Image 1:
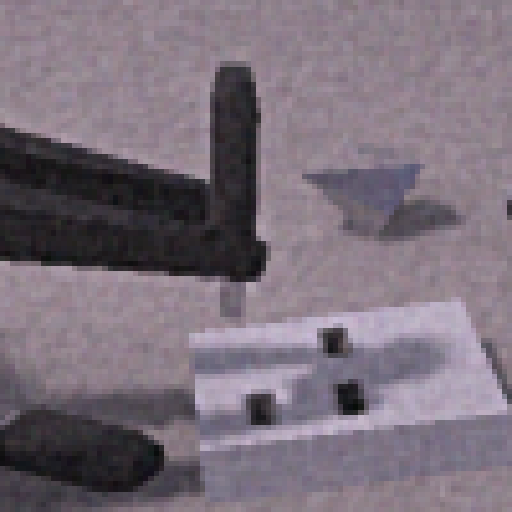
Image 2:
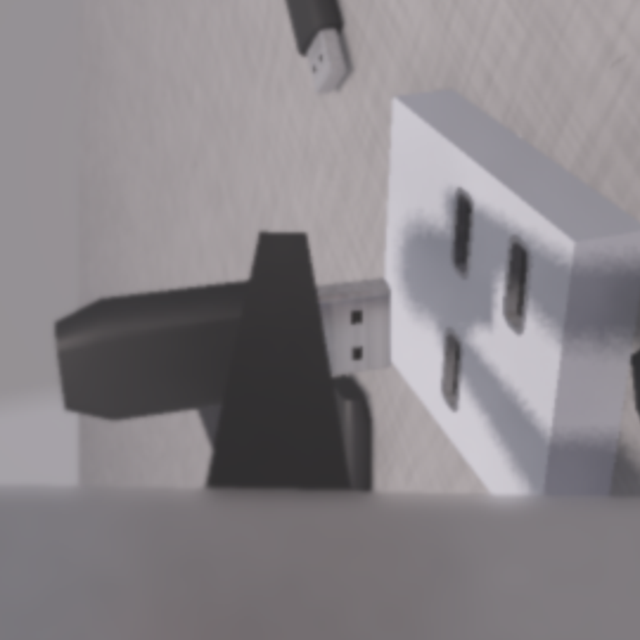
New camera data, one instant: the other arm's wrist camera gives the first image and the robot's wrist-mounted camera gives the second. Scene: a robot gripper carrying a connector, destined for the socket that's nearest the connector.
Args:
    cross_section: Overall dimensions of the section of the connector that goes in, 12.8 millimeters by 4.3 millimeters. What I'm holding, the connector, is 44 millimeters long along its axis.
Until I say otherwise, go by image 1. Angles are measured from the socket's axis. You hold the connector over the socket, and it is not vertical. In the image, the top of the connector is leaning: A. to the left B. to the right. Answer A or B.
B
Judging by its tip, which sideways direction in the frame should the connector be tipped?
Right
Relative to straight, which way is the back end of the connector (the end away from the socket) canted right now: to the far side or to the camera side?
Far side
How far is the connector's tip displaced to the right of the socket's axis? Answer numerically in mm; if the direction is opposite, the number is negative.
-3.5
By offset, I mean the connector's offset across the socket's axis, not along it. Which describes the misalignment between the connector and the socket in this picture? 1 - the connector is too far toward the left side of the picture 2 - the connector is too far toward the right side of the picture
1
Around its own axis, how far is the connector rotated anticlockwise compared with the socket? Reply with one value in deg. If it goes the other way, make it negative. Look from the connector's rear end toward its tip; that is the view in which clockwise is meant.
+1.5
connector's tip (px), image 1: (230, 308)
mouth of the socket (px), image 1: (261, 409)
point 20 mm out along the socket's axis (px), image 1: (250, 314)
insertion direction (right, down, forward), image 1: [0.11, 0.86, 0.49]
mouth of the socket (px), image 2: (516, 285)
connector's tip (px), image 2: (387, 322)
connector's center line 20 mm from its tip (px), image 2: (242, 342)
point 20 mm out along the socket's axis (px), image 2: (389, 307)
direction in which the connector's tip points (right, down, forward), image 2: [0.98, -0.10, 0.16]
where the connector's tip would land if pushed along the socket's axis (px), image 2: (529, 296)
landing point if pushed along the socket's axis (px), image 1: (243, 411)
